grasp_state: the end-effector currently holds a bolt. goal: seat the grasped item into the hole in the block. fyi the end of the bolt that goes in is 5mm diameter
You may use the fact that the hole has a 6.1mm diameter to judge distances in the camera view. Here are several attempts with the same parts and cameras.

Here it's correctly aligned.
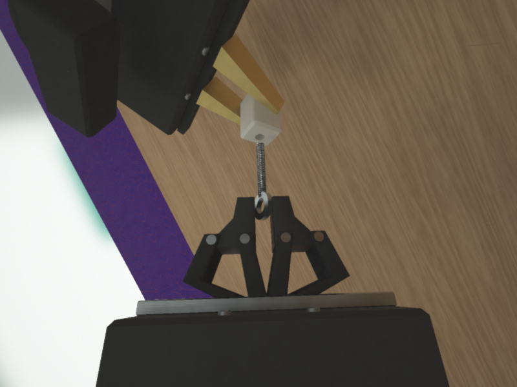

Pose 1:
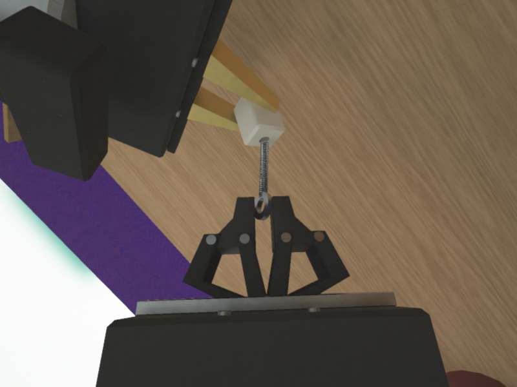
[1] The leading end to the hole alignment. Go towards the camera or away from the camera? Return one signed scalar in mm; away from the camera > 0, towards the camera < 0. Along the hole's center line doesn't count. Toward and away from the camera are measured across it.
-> -2
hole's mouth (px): [264, 140]
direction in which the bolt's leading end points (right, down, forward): [0.03, -0.93, 0.36]

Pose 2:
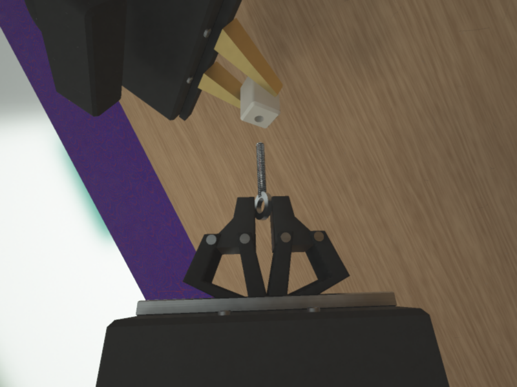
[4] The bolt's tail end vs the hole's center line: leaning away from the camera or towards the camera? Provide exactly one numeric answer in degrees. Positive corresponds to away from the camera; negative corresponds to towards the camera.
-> 0
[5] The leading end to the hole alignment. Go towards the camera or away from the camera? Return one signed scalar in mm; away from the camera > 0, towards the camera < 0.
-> 0
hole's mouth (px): [259, 119]
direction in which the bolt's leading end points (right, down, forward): [-0.03, -0.92, 0.39]

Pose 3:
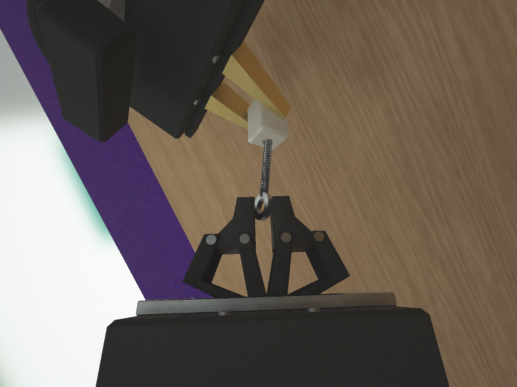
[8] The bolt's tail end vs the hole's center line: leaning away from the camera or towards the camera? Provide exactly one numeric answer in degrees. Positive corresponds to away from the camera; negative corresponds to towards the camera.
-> 7
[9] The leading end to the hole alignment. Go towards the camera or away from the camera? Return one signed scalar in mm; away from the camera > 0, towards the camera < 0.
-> 9
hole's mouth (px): [267, 141]
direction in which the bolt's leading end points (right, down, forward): [0.09, -0.96, 0.27]
